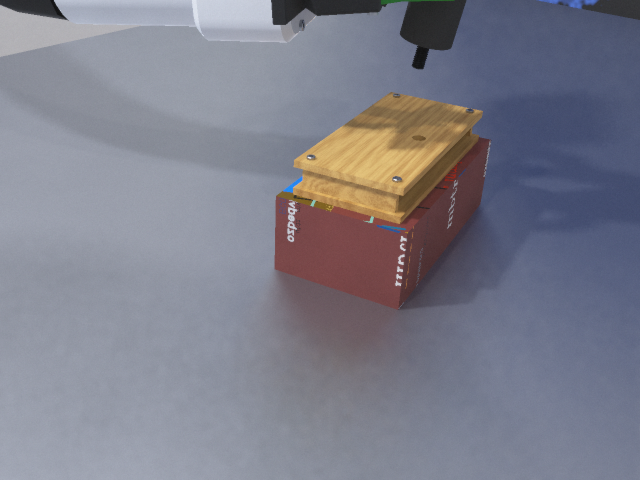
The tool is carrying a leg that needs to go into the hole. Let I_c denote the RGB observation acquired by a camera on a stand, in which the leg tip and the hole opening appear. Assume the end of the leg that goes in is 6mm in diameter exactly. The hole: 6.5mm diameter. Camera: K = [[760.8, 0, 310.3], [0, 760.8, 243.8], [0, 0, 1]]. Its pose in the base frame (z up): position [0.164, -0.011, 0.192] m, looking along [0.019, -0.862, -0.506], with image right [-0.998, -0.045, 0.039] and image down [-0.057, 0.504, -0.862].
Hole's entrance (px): [418, 138]
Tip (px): [417, 67]
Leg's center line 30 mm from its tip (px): [436, 3]
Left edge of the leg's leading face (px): [411, 65]
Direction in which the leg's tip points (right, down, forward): [-0.21, 0.82, 0.54]
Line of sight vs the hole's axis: 68 degrees
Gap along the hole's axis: 30 mm
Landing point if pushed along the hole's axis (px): [410, 128]
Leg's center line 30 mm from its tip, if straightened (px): [424, 1]

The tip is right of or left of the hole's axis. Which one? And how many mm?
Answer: Left, 4 mm

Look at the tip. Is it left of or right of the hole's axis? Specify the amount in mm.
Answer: Left, 4 mm

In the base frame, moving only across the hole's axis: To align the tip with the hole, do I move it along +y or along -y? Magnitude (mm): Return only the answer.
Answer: +y, 12 mm

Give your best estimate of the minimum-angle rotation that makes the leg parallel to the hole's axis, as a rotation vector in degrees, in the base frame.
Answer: [2, 10, 0]

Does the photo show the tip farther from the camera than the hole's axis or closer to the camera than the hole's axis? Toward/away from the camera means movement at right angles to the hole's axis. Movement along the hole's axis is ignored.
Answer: Farther

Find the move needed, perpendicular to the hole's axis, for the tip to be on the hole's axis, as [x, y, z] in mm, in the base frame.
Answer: [-3.1, 12.2, 0.0]
